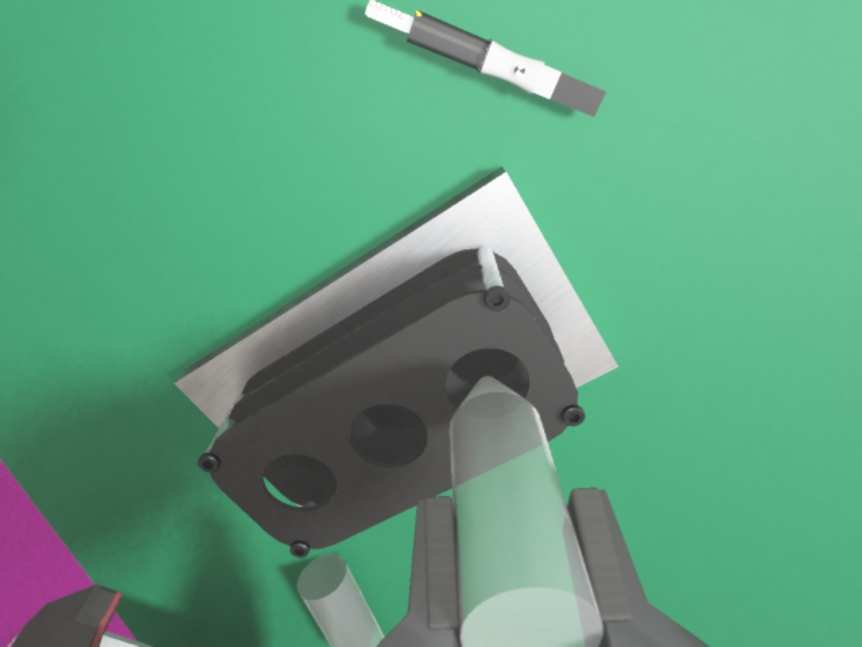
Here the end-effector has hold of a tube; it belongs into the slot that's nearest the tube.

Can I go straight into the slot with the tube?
Yes. It's lined up and straight, so push it straight in.
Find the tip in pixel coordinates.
(487, 384)
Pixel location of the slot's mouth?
(487, 384)
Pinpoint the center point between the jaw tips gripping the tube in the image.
(509, 513)
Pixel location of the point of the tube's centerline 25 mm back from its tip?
(497, 440)
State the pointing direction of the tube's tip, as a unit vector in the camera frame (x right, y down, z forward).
[0.01, -0.45, 0.90]
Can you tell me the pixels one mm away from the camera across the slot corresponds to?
2.9
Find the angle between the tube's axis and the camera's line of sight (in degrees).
33.6
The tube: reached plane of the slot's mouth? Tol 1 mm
Yes
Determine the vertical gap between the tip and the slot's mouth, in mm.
0.2
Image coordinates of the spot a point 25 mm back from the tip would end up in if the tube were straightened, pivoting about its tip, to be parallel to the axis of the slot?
(496, 440)
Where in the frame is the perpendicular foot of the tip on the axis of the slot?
(487, 385)
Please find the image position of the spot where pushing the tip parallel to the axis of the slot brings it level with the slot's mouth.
(487, 384)
